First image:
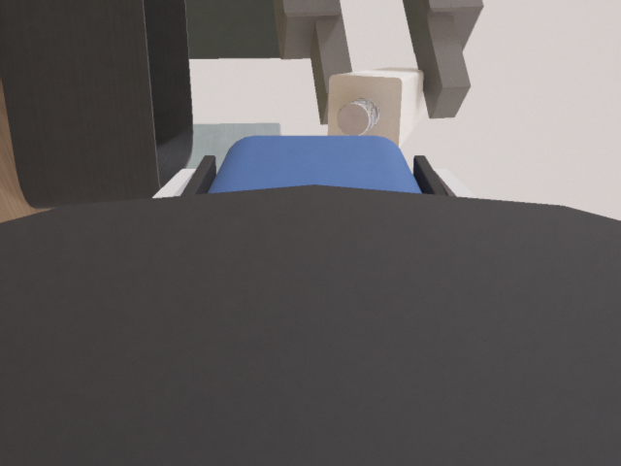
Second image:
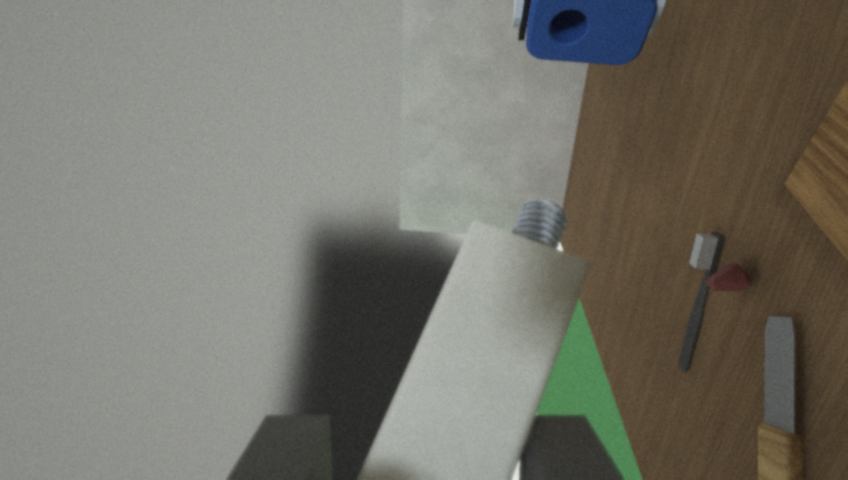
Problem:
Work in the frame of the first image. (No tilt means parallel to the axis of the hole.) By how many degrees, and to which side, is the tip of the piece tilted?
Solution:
15° to the left
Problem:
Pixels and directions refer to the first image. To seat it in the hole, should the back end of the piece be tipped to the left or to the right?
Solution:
left
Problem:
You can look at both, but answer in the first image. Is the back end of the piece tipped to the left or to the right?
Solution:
right
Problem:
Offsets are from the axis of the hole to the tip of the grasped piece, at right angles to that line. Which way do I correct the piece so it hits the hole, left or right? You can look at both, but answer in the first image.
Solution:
left
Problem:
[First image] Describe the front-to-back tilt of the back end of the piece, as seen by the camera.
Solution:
Leaning away from the camera
